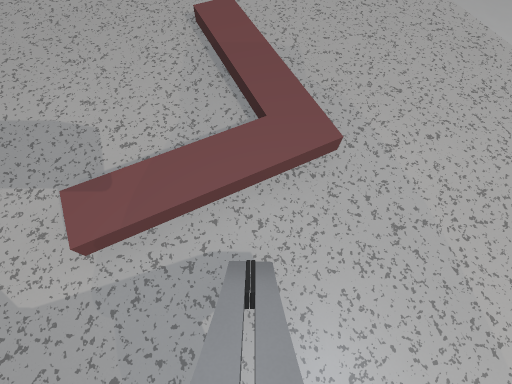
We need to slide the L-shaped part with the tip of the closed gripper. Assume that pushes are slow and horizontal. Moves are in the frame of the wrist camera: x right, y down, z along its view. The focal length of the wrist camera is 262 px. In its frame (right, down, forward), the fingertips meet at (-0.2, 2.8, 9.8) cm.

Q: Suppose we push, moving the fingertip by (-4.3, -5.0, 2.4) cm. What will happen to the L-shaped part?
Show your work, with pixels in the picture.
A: The push goes from (250, 267) to (160, 145).
In the picture, it goes mostly up.
The center of mass is at (230, 108).
The push's line passes left of the center of mass.
Pushing up, left of the center of mass, turns it clockwise.
Answer: It slides, and turns clockwise by about 25° (seen from above).
